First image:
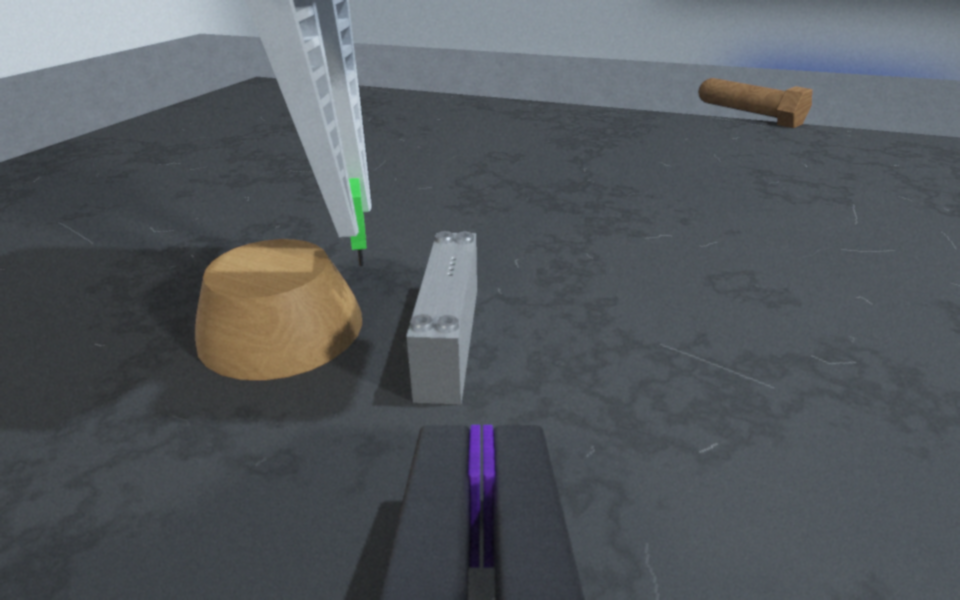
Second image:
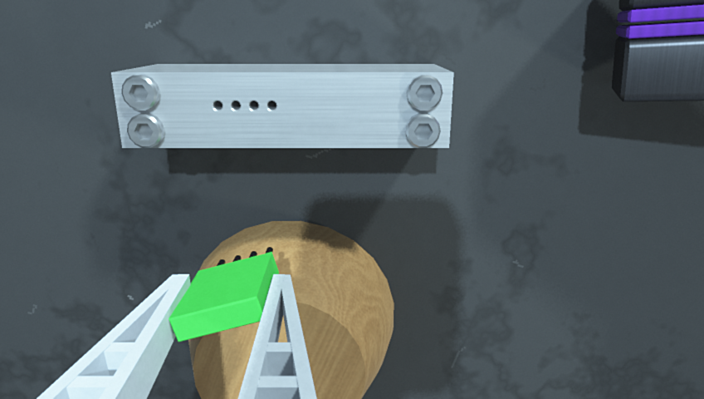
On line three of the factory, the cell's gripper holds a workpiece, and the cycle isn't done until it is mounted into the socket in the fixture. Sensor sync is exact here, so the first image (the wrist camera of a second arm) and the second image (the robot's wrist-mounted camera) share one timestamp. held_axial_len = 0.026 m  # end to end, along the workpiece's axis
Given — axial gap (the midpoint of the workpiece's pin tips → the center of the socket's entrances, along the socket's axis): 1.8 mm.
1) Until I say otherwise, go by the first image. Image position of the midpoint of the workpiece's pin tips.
[360, 257]

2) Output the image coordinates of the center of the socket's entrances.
[451, 266]

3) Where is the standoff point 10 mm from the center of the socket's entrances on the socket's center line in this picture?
[450, 239]

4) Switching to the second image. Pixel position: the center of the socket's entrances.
[244, 105]

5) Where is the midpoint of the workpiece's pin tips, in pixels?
[246, 256]

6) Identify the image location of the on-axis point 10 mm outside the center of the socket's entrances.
[233, 113]

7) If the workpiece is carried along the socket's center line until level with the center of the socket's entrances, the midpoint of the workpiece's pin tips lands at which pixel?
[247, 252]

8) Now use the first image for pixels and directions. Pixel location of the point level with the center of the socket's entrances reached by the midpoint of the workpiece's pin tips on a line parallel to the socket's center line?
[361, 262]

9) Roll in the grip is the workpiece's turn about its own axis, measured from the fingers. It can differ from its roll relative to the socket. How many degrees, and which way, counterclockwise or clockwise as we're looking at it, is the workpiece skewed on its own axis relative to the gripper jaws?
15 degrees counterclockwise

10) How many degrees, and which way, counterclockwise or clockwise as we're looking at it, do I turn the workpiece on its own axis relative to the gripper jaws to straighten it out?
15 degrees clockwise

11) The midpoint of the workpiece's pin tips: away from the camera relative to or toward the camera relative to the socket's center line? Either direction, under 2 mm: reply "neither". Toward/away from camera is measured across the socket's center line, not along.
away

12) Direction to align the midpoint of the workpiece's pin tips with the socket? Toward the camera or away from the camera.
toward

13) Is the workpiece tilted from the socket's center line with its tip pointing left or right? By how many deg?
left, 1°

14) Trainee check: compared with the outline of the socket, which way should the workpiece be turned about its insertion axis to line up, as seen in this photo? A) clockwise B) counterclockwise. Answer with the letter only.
A

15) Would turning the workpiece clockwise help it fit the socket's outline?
Yes.
